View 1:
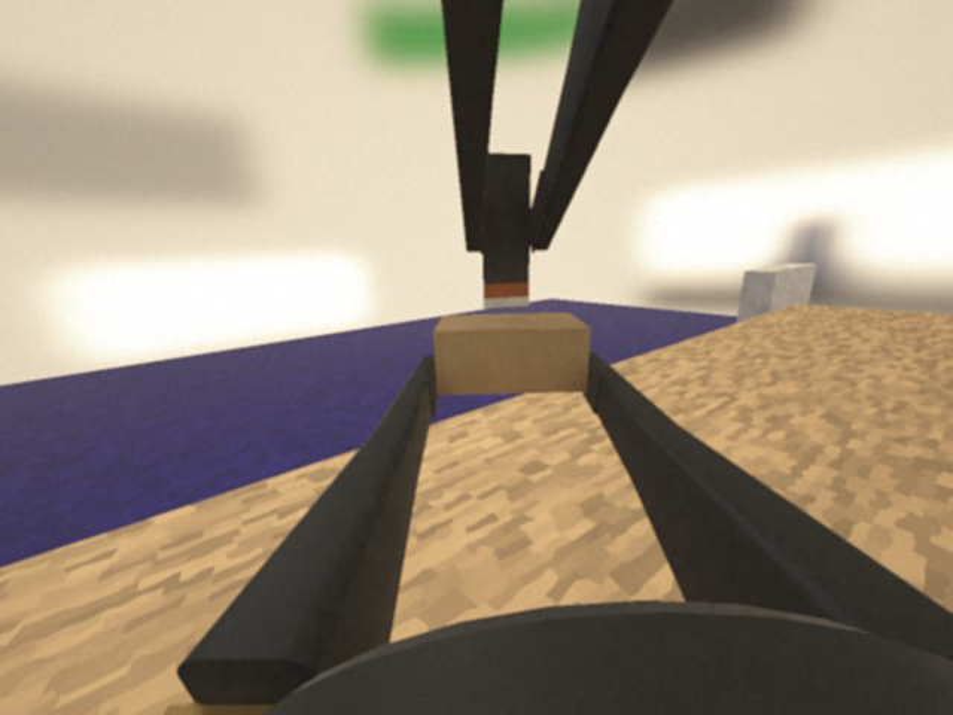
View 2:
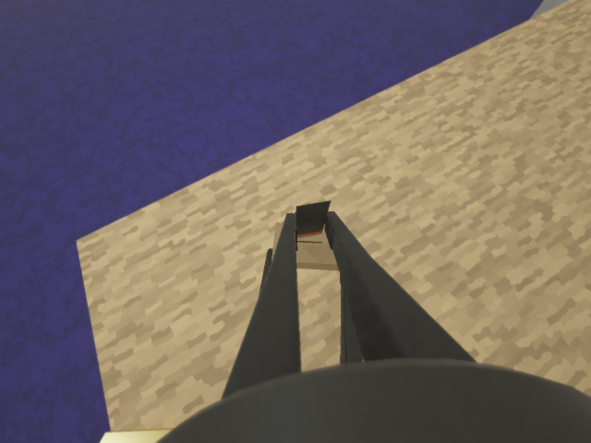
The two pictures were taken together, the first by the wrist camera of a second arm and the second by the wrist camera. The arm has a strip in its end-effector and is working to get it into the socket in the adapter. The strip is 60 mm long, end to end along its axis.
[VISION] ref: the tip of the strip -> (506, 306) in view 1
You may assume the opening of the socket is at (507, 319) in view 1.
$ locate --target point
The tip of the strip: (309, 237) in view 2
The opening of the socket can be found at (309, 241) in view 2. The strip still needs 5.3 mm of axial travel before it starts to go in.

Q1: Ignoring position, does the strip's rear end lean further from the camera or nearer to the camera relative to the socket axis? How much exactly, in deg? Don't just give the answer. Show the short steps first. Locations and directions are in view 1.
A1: If it were straight, the strip would be seen about 82° from end-on
It's seen about 82° from end-on
Its rear end leans 82 - 82 = 0°
=> 0 degrees

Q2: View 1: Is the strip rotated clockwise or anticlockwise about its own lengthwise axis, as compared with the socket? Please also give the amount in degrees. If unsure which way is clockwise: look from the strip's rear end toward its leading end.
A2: Anticlockwise, 13 degrees
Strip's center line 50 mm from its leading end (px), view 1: (506, 180)
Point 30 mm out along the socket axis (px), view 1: (507, 247)
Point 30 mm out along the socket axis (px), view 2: (311, 229)
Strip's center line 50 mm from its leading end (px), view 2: (312, 210)
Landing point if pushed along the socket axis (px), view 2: (308, 239)
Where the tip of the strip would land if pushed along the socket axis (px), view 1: (506, 318)
